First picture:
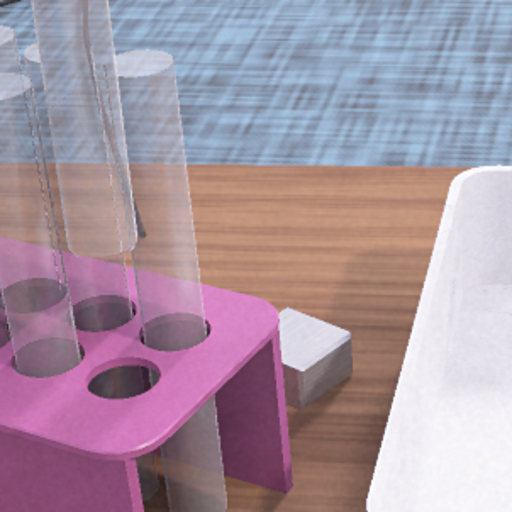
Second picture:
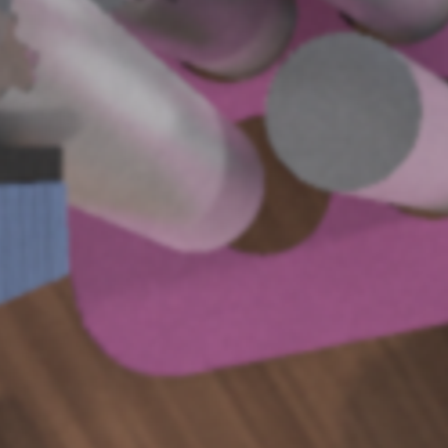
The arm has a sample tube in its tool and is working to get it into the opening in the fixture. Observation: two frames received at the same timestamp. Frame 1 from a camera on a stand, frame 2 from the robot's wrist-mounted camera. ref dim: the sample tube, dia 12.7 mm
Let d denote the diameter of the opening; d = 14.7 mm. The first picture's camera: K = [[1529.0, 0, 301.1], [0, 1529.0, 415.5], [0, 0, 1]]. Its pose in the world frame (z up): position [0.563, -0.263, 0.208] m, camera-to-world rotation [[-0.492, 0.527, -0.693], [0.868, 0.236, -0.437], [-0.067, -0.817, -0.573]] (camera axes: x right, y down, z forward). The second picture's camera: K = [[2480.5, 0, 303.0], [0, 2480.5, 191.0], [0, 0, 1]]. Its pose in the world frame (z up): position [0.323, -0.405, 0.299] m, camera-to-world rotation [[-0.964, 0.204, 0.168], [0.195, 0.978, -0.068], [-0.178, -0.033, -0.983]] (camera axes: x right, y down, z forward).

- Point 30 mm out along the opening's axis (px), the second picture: (198, 173)
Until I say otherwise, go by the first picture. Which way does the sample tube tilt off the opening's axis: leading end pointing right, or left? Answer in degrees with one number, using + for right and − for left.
-1
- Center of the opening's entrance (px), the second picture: (262, 184)
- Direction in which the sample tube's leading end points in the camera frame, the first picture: [0.06, 0.87, 0.50]
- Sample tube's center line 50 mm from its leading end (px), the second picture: (93, 119)
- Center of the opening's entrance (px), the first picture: (123, 377)
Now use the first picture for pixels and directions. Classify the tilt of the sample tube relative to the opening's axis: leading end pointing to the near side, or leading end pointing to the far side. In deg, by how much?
Near side, 5 degrees
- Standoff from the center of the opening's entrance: 29.1 mm
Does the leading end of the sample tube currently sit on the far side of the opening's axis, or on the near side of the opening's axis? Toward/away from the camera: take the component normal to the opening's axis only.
Near side
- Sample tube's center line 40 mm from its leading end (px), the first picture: (73, 30)
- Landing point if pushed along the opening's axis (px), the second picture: (259, 193)
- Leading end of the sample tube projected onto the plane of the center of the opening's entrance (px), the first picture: (125, 380)
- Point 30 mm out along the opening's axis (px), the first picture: (101, 241)
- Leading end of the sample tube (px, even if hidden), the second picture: (197, 183)
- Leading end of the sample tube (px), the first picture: (103, 247)
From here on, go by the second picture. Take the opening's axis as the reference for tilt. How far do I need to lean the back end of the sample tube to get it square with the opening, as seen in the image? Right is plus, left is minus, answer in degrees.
-4°
